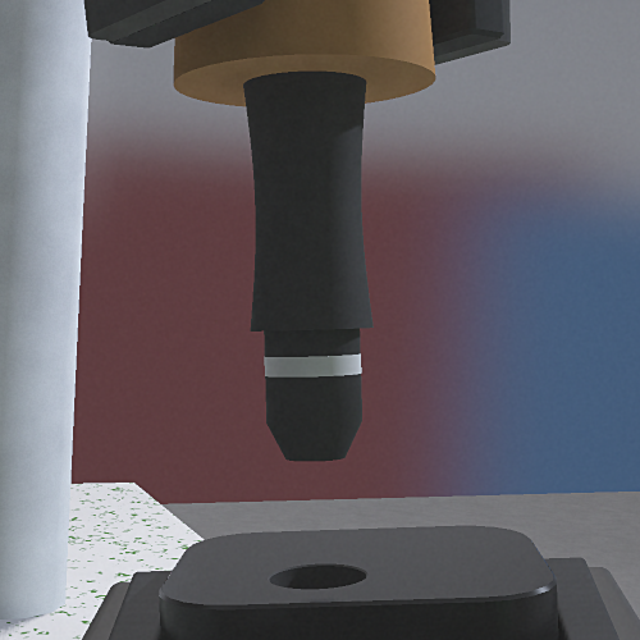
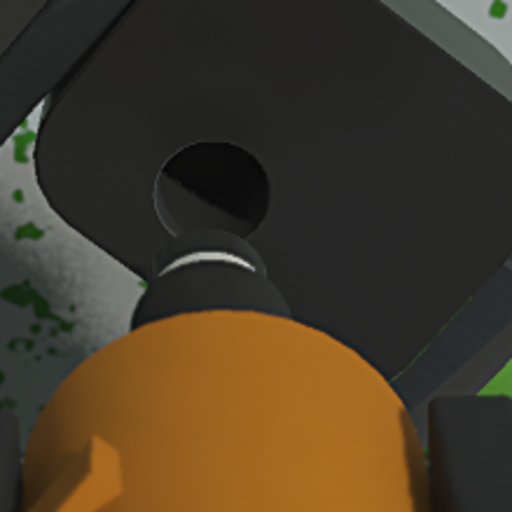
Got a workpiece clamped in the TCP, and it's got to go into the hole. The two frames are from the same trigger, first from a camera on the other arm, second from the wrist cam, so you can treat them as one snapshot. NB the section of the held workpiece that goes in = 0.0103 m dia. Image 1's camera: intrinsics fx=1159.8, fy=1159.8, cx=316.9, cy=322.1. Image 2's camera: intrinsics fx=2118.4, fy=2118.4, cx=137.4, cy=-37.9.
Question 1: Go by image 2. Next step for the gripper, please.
Move the workpiece 0.6 mm to the right and 1.3 mm nearer to the camera. Then guide it straight in.
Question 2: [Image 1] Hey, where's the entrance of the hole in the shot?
[317, 576]
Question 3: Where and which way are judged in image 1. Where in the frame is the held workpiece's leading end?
[315, 457]
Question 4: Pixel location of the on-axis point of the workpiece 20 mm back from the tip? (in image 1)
[310, 270]
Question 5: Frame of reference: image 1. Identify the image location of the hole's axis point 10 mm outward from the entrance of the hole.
[314, 484]
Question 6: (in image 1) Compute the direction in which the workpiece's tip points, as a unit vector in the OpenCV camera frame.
[0.03, 1.00, 0.00]
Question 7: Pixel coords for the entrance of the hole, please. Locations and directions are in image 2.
[212, 195]
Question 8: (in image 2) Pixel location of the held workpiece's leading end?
[206, 267]
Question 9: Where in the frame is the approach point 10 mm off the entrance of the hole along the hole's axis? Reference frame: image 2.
[213, 238]
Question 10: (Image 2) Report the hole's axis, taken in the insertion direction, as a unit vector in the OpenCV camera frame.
[0.03, -0.27, 0.96]
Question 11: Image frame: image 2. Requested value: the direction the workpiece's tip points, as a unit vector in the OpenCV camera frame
[0.00, -0.26, 0.97]
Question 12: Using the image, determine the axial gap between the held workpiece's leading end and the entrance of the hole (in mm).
13.1
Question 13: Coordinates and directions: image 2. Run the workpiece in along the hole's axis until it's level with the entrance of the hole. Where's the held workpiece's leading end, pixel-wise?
[206, 208]
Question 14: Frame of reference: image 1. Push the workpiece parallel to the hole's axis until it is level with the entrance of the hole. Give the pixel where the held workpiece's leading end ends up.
[320, 579]
